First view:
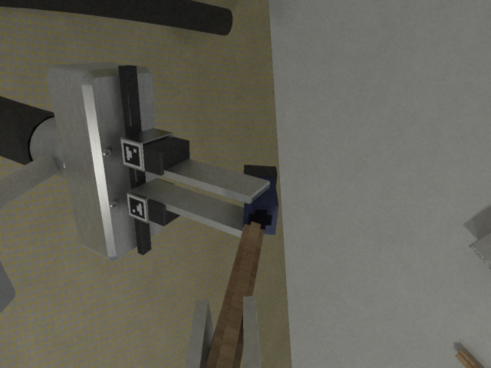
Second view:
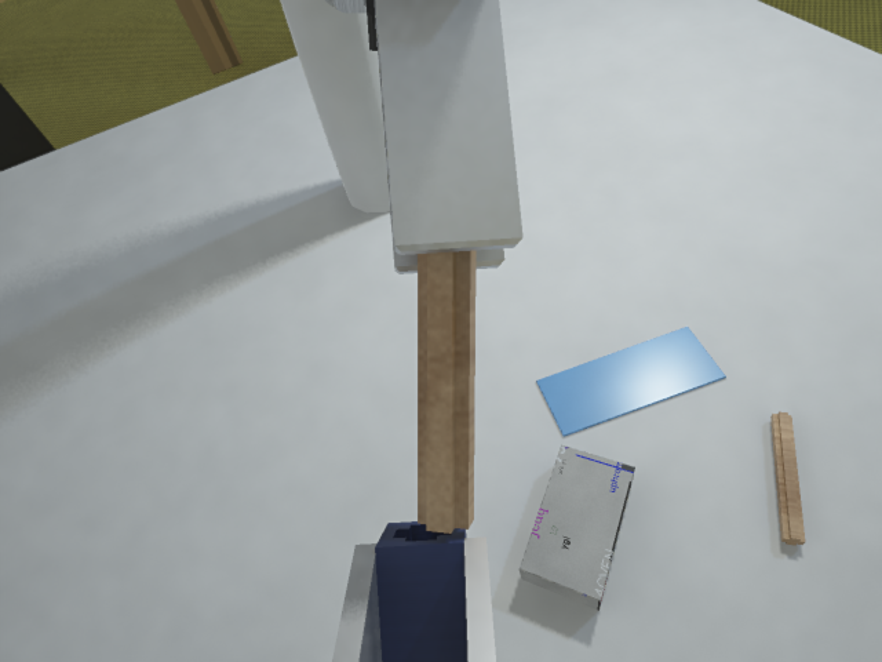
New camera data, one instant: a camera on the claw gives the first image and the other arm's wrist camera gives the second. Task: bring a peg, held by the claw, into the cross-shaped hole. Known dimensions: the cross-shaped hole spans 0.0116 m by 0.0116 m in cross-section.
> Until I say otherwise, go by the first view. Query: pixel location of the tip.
x=253, y=230

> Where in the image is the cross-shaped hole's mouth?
x=260, y=219

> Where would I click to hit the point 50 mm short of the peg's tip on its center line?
x=233, y=315

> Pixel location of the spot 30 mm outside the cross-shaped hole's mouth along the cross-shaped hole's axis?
x=261, y=257

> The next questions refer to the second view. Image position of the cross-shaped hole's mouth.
x=423, y=532

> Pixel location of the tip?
x=445, y=521

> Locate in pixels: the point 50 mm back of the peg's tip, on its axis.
x=447, y=266

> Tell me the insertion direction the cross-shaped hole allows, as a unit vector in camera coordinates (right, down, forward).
[0.07, 1.00, -0.06]

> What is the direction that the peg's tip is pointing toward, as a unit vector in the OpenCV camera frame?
[0.00, 1.00, 0.07]

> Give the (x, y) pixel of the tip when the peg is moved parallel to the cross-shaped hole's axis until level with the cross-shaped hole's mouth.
x=446, y=535

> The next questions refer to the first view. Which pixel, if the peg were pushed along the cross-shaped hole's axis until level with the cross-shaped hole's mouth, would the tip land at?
x=253, y=227

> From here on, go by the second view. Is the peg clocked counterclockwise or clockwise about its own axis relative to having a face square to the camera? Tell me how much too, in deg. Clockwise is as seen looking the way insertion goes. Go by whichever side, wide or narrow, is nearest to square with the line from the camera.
Clockwise, 15 degrees

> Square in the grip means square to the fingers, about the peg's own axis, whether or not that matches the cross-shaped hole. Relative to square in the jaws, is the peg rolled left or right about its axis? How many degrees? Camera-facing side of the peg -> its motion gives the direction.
Left, 21 degrees

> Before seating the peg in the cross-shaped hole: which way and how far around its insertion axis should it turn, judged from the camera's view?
counterclockwise 13°

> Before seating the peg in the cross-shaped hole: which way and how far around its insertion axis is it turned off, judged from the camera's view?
clockwise 13°

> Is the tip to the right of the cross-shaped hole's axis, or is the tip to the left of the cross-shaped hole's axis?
Right

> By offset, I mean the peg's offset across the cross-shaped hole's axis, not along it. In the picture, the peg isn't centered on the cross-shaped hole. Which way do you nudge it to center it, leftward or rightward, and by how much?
Leftward, 4.7 mm

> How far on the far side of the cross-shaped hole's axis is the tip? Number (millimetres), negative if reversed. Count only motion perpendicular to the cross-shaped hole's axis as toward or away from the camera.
-3.6

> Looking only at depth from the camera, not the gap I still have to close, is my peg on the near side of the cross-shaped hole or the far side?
It's on the near side.

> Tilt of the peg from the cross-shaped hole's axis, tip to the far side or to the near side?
Far side

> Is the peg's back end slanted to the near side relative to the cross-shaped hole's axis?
Yes

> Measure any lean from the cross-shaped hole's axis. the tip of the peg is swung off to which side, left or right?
left

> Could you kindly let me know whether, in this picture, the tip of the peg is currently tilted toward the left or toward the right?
The tip is tilted toward the left.

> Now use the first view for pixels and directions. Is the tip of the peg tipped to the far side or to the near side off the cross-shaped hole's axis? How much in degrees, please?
Near side, 4 degrees

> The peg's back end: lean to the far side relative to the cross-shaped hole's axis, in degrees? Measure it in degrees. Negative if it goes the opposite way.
4
